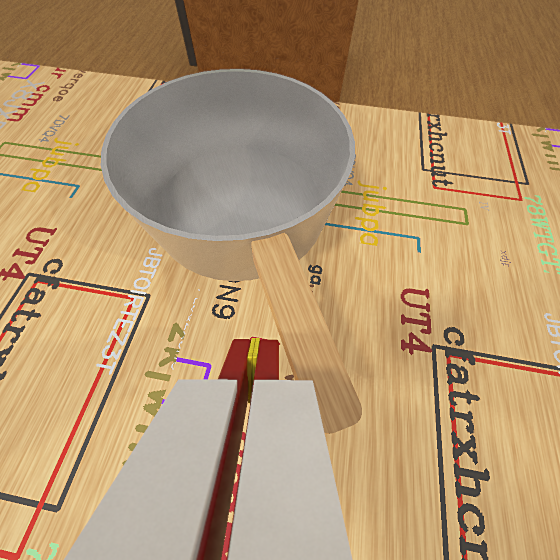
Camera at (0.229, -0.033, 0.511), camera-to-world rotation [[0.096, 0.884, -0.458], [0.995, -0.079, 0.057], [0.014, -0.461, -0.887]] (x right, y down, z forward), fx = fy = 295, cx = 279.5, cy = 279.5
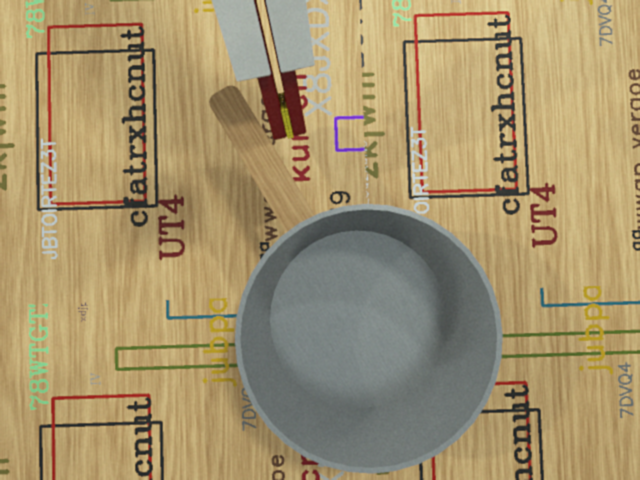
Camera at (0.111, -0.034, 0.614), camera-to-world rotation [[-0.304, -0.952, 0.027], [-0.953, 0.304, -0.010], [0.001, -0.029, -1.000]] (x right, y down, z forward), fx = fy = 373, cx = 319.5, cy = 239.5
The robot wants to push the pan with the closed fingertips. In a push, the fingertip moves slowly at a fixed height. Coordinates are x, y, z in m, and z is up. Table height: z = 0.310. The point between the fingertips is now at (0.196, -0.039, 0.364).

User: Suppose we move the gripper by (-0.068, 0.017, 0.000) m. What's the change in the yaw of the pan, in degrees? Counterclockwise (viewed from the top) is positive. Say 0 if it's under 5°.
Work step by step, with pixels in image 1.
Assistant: The push goes from (255, 358) to (276, 242).
In image 1, it goes mostly up.
The center of mass is at (239, 190). Projected to the push's height, it's at (235, 160).
The push's line passes right of the center of mass.
Pushing up, right of the center of mass, turns it counterclockwise.
Answer: 15

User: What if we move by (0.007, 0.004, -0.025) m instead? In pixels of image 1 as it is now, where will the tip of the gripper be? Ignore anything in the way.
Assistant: (267, 380)

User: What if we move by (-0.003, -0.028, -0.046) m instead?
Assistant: (215, 374)

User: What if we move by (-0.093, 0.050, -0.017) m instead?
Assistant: (320, 223)

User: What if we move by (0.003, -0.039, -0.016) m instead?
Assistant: (185, 378)

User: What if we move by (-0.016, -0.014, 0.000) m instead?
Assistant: (227, 329)

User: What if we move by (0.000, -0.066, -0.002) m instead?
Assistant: (120, 371)

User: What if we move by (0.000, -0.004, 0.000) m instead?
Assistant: (247, 359)

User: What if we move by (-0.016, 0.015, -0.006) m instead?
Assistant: (282, 327)
